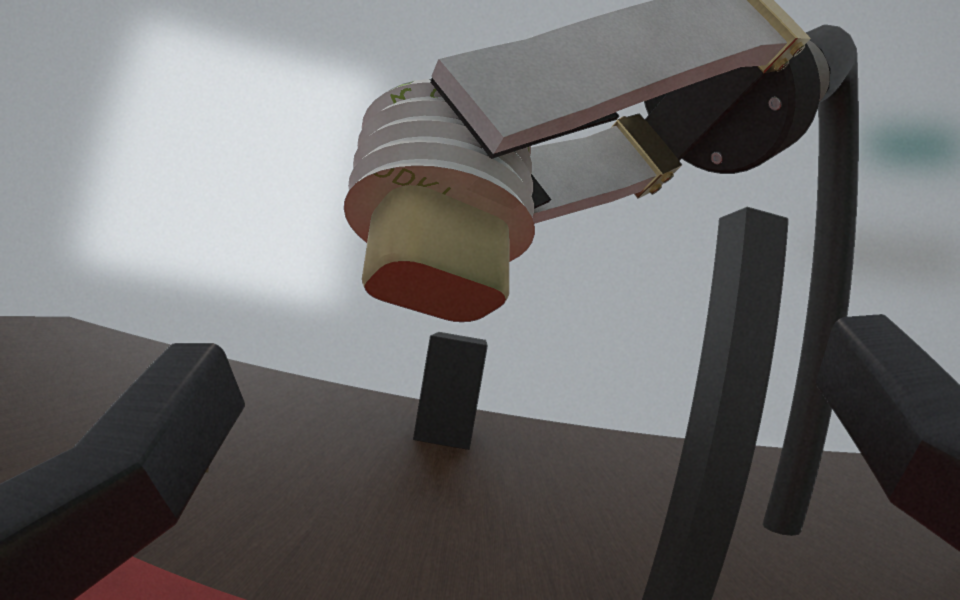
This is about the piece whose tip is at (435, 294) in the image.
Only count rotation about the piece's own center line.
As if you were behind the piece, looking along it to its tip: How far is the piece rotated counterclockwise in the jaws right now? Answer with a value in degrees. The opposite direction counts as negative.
13
